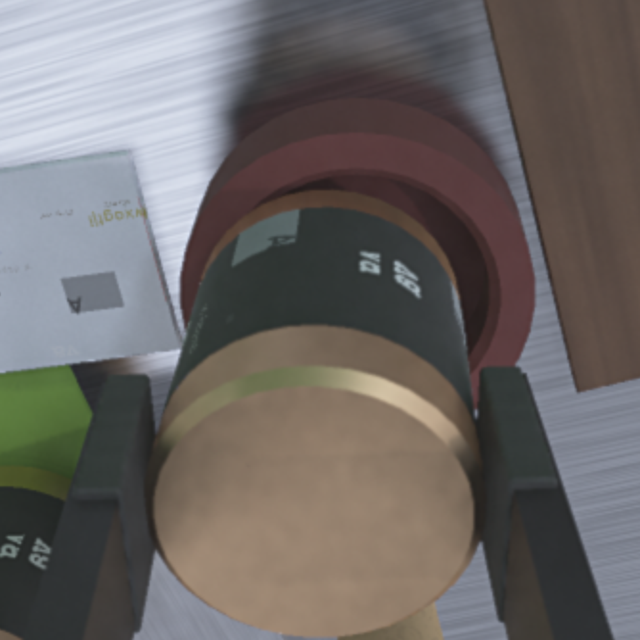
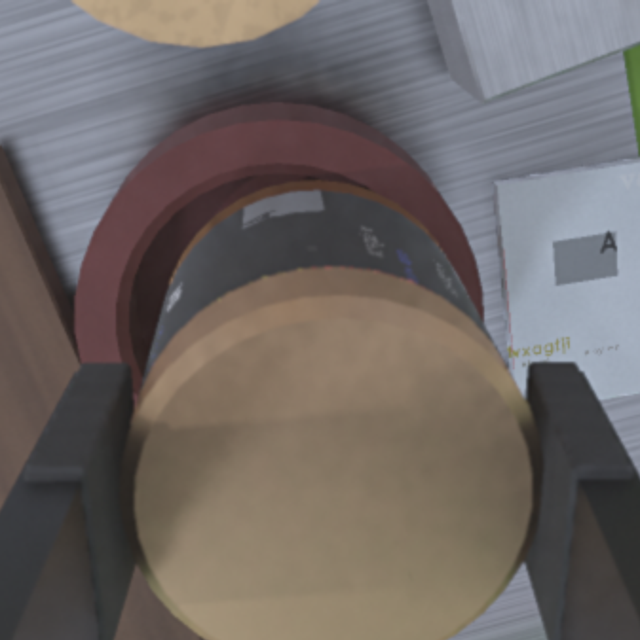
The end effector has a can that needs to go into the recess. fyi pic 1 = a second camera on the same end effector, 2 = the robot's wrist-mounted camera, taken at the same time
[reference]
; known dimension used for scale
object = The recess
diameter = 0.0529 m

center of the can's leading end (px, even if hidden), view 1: [329, 306]
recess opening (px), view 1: [357, 304]
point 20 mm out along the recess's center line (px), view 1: [355, 356]
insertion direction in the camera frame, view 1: [0.01, -0.52, 0.85]
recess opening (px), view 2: [282, 330]
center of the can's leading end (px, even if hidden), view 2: [314, 326]
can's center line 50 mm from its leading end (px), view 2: [329, 449]
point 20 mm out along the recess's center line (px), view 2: [284, 371]
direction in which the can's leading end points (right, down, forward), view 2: [-0.07, -0.43, 0.90]
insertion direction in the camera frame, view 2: [-0.07, -0.43, 0.90]
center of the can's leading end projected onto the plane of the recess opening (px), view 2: [314, 326]
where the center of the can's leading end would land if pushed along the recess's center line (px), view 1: [329, 306]
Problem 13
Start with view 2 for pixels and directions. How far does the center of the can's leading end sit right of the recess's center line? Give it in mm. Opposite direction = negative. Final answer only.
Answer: 6
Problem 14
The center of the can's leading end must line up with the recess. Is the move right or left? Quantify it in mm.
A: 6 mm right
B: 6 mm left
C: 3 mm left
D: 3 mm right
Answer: B
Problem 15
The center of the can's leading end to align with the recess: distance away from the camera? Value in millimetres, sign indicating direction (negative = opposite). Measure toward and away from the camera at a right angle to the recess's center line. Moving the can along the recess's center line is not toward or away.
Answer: 0
